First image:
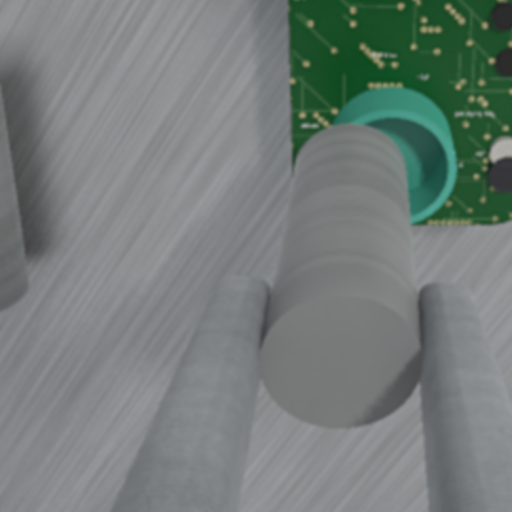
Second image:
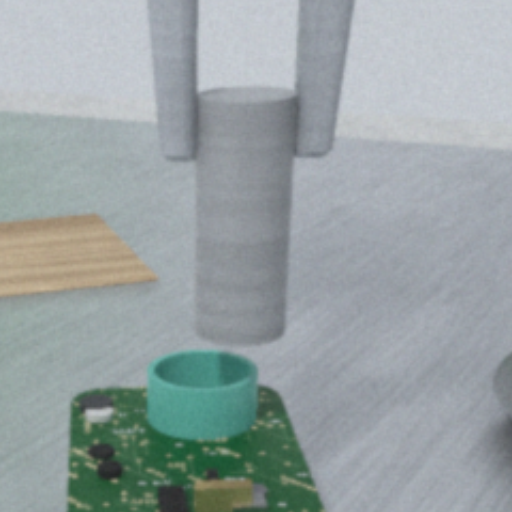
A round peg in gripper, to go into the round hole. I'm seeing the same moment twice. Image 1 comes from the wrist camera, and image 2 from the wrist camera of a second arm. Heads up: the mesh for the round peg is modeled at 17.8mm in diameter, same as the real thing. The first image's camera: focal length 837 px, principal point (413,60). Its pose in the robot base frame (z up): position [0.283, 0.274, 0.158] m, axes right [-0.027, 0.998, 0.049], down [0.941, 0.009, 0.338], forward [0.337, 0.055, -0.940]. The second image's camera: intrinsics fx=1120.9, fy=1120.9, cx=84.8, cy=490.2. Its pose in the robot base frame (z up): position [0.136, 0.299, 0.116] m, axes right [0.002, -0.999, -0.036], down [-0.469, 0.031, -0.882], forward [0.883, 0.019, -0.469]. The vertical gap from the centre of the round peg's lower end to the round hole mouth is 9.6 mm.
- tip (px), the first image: (350,175)
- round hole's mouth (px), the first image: (391,170)
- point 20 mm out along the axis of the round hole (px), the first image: (394,232)
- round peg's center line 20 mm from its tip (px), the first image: (347,243)
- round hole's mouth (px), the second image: (202,369)
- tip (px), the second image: (239,330)
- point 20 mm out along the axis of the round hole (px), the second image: (203,273)
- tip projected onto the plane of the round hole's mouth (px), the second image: (238,375)
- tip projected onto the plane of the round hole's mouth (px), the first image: (351,148)
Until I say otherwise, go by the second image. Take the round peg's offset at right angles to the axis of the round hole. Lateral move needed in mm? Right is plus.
-7 mm
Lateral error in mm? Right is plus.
7 mm
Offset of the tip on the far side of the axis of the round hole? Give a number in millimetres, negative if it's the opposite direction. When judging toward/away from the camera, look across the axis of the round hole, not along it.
-3
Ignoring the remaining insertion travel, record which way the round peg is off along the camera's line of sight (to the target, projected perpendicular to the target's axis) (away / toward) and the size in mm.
Toward, 3 mm
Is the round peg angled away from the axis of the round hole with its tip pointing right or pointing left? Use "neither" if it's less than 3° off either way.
neither
